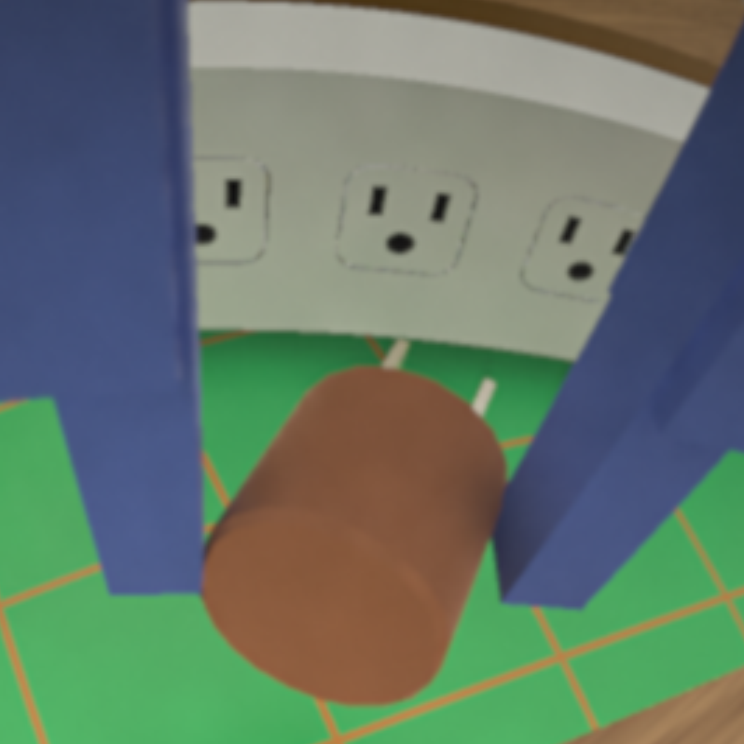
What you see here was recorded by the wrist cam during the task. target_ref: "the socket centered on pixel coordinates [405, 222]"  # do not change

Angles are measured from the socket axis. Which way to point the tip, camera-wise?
Toward the camera.

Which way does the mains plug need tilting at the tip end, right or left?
Left

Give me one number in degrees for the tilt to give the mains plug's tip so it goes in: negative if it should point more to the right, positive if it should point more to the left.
+20°

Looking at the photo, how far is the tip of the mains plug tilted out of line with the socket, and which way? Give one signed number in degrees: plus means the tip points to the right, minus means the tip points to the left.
20°

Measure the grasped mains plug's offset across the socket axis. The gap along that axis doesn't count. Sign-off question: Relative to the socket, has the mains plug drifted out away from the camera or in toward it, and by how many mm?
In toward the camera, 16.5 mm

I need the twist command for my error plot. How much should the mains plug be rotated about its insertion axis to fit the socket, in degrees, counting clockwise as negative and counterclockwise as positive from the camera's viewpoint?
5°

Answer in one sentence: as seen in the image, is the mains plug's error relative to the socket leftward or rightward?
Its error is leftward.
